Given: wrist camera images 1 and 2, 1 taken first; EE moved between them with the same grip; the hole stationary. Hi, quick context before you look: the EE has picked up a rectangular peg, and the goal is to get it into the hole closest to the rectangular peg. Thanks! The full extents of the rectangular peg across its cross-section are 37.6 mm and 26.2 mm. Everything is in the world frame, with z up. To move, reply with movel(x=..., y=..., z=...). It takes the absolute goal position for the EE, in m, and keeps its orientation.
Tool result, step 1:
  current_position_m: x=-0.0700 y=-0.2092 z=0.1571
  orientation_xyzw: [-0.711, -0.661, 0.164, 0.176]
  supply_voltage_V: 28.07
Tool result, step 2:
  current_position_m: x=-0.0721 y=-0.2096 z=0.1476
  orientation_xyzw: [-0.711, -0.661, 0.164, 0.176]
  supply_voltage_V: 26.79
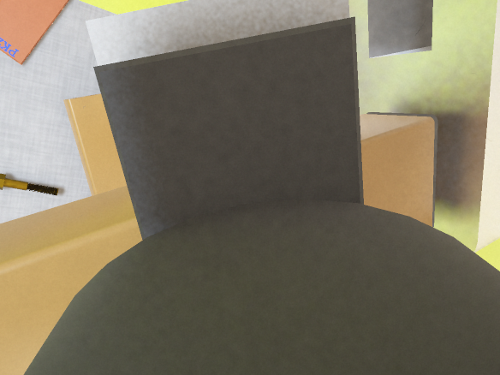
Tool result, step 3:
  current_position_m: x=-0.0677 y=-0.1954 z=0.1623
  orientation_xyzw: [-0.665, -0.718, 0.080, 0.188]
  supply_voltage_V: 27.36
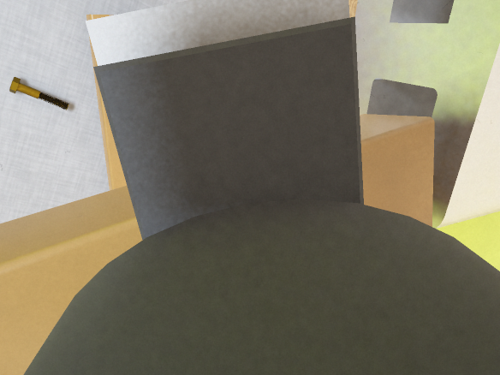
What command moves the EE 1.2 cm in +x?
movel(x=-0.0557, y=-0.1954, z=0.1623)
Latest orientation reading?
[-0.665, -0.718, 0.080, 0.188]
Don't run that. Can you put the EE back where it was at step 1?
movel(x=-0.0700, y=-0.2092, z=0.1571)
